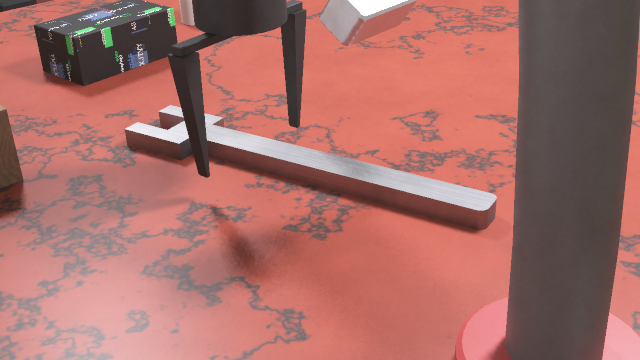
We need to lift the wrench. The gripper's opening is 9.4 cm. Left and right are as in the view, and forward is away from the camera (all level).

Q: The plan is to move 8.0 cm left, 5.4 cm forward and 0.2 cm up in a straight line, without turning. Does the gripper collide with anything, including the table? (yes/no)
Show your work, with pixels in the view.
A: Path of the gripper's tip: (252, 149) to (154, 119)
Height above the table: 1.6 cm to 1.8 cm
Nothing is in the way.
Answer: no
